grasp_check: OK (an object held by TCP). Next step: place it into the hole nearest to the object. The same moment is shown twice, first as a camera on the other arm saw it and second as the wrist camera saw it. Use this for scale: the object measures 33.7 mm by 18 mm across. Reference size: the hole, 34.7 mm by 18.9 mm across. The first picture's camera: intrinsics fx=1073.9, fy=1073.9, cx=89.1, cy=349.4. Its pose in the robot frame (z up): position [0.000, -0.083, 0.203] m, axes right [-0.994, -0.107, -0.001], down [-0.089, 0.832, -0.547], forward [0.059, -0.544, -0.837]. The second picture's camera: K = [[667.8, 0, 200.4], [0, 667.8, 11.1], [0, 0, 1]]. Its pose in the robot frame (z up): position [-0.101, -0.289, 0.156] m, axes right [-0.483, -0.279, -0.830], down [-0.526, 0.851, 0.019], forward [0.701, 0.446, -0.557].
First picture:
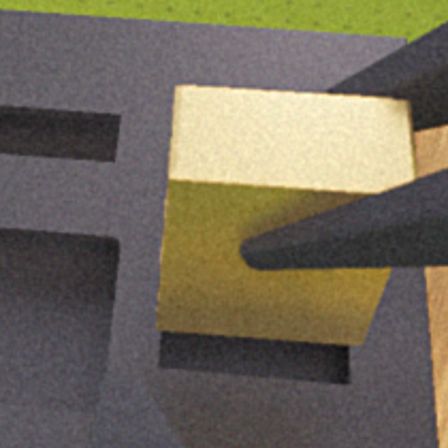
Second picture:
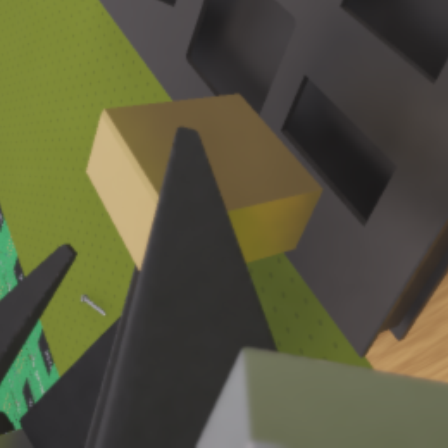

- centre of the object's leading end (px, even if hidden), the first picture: (257, 297)
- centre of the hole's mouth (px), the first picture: (255, 333)
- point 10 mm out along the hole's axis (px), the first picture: (262, 301)
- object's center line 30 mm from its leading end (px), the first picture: (284, 176)
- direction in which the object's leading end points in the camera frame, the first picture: [0.00, 0.55, 0.84]
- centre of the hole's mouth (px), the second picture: (332, 147)
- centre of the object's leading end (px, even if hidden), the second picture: (268, 166)
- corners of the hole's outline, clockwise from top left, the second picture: (304, 74), (397, 166), (364, 227), (280, 130)
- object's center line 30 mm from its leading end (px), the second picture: (159, 187)
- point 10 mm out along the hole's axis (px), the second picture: (302, 152)
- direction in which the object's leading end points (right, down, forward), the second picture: [0.83, -0.02, 0.56]
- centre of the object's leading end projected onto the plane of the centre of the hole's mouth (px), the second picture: (322, 156)
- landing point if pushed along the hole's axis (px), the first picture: (245, 352)
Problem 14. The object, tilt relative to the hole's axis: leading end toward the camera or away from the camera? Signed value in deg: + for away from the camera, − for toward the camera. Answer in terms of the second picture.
0
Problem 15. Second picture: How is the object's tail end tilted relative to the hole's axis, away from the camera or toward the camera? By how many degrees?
0 degrees
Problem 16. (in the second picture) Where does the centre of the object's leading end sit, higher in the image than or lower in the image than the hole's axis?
lower
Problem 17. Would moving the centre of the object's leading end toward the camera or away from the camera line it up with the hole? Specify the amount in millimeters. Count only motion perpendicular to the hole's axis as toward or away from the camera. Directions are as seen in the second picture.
toward, 4.5 mm
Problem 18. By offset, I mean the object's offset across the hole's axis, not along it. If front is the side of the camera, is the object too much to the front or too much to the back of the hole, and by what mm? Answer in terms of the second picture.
Too much to the back, 4.5 mm.
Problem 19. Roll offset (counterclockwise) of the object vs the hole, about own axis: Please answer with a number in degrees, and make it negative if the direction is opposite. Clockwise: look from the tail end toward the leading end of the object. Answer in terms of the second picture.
1
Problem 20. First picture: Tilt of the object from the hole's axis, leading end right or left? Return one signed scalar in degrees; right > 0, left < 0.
0
